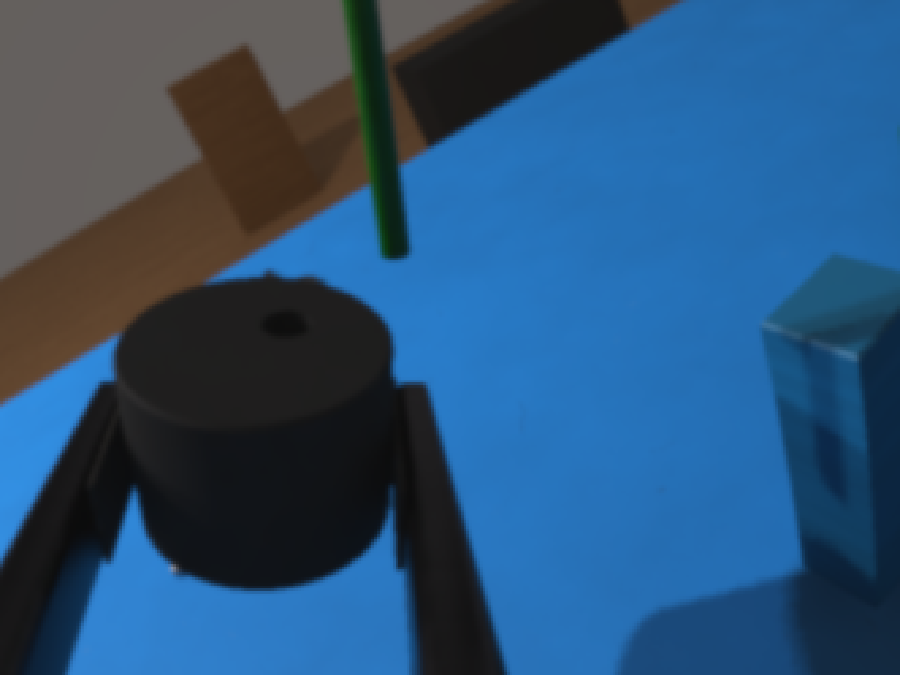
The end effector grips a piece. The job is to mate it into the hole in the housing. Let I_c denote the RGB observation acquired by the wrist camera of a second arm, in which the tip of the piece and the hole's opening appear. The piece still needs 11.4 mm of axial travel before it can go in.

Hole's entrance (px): [286, 323]
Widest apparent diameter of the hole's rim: 52 px
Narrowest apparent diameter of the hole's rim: 27 px
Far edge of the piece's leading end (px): [394, 244]
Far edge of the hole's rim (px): [288, 310]
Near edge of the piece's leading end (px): [396, 260]
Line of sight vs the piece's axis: 59°
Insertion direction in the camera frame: [0.02, 0.90, 0.43]
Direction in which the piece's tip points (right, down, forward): [0.15, 0.86, 0.49]
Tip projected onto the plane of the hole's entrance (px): [394, 313]

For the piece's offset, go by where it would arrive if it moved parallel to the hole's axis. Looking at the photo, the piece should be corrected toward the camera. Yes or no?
Yes

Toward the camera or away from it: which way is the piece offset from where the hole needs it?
Away

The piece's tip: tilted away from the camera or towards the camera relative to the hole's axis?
Away

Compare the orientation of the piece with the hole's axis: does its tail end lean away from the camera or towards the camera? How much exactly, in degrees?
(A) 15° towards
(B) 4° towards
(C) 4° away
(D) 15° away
B

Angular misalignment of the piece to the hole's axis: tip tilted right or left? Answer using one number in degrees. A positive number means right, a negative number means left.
8

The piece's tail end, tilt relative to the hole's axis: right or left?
Left
